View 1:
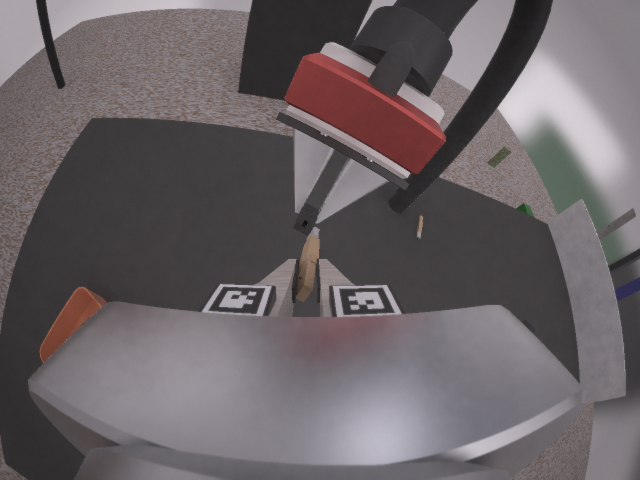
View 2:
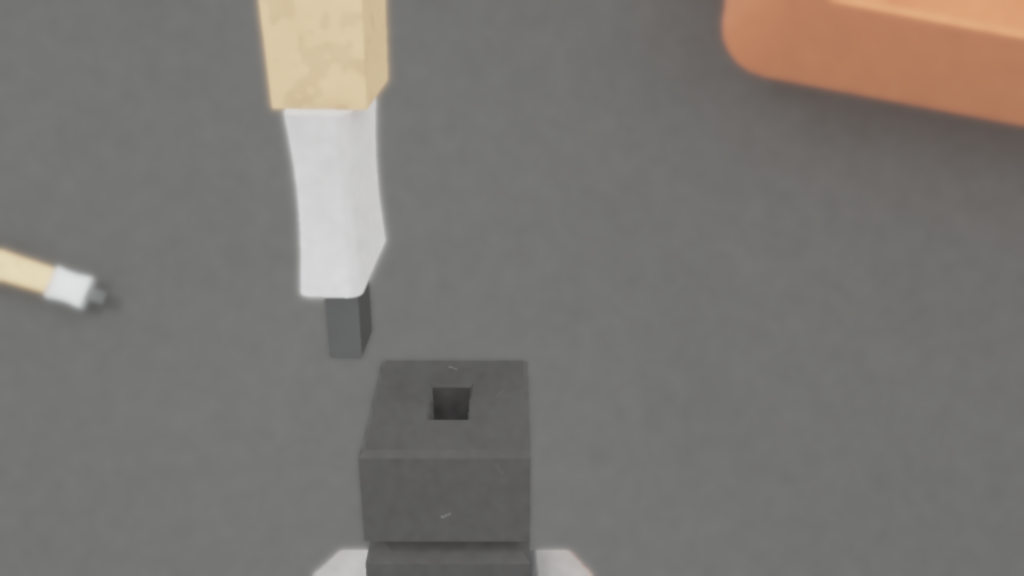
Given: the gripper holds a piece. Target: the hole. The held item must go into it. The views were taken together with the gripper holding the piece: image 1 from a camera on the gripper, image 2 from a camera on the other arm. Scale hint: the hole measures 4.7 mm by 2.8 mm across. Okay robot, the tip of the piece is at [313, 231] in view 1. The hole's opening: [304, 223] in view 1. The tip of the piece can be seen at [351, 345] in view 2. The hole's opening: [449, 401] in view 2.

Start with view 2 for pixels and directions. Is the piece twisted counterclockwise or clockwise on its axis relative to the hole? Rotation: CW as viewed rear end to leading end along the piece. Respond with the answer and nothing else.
clockwise
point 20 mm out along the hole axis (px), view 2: [442, 131]
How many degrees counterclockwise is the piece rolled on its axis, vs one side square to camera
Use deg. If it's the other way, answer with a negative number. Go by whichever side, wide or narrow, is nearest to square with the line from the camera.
-13
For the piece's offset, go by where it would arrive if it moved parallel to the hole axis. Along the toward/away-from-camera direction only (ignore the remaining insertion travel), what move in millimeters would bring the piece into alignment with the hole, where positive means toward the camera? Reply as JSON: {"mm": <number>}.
{"mm": 1.0}
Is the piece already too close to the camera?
No
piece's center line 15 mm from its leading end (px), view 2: [336, 139]
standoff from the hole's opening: 4.5 mm
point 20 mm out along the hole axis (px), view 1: [302, 235]
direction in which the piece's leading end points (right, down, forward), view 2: [0.00, 0.91, 0.41]
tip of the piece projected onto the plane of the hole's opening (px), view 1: [313, 228]
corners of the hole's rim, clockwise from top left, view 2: [432, 385], [470, 385], [468, 418], [428, 418]
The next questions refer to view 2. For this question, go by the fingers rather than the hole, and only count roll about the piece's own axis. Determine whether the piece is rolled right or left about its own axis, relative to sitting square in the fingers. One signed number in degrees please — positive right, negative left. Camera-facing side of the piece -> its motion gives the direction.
-31
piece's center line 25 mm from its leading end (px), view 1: [311, 246]
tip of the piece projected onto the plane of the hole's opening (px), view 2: [355, 400]
